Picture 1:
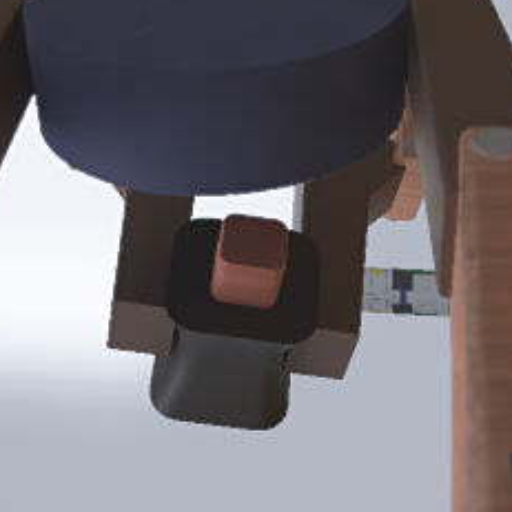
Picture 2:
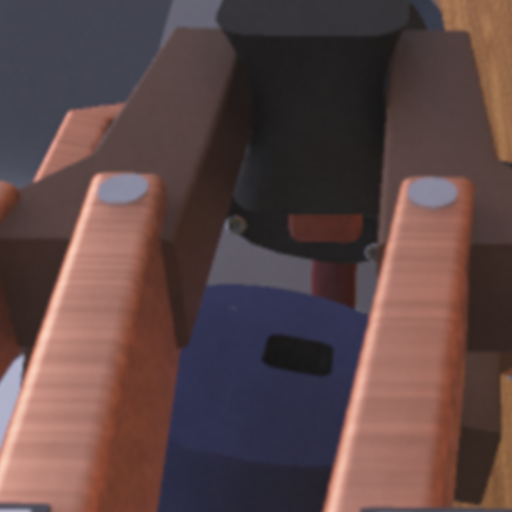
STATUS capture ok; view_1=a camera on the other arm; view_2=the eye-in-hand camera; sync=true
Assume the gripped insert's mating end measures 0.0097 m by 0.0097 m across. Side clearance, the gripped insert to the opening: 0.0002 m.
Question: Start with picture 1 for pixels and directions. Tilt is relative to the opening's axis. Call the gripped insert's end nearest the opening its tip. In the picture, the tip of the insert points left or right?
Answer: right

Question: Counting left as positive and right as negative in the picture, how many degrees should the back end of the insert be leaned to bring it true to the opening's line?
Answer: -10°

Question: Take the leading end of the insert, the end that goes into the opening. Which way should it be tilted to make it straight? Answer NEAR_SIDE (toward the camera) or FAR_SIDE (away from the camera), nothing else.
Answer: FAR_SIDE

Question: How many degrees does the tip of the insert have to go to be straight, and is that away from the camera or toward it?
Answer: 18°, away from the camera

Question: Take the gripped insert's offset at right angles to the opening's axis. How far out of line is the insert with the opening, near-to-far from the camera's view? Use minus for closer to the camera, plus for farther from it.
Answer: +2.1 mm

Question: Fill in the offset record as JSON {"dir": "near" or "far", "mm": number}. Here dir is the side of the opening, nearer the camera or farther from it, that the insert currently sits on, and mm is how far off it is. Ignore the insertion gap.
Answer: {"dir": "far", "mm": 2.1}

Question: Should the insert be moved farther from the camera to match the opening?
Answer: No
